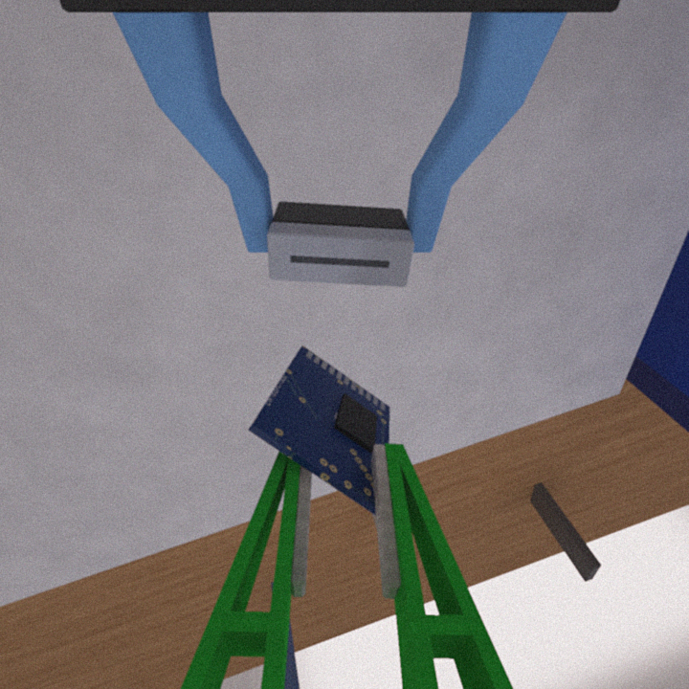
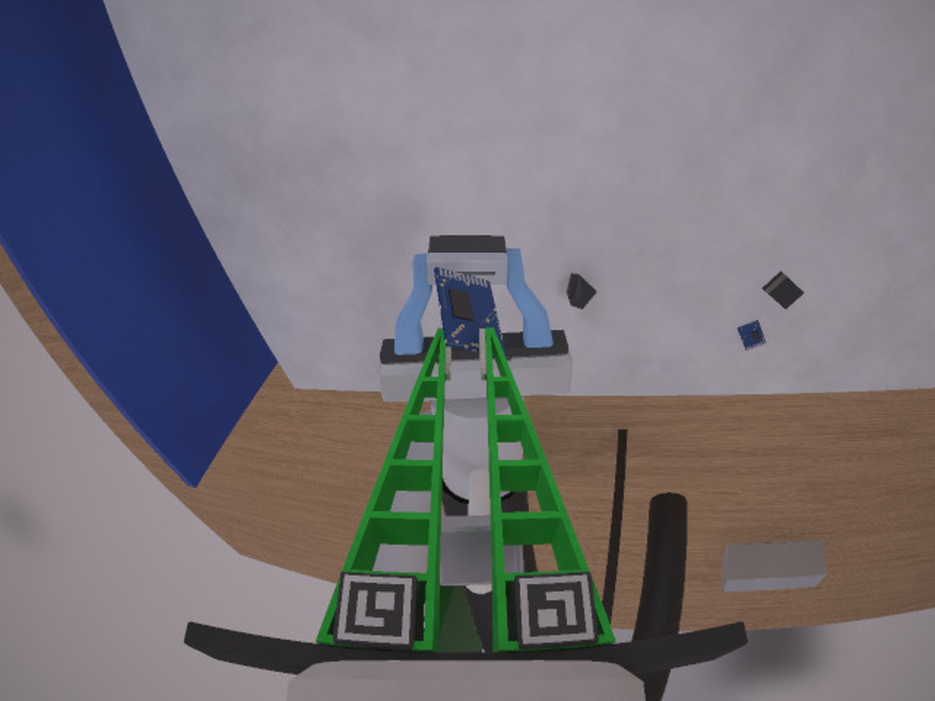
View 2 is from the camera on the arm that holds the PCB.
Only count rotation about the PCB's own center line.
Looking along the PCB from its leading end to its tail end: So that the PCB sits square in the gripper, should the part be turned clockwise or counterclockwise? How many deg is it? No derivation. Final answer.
clockwise, 32°
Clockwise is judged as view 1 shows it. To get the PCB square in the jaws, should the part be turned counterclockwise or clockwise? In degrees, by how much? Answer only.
counterclockwise, 32°
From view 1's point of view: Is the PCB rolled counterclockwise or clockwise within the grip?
clockwise
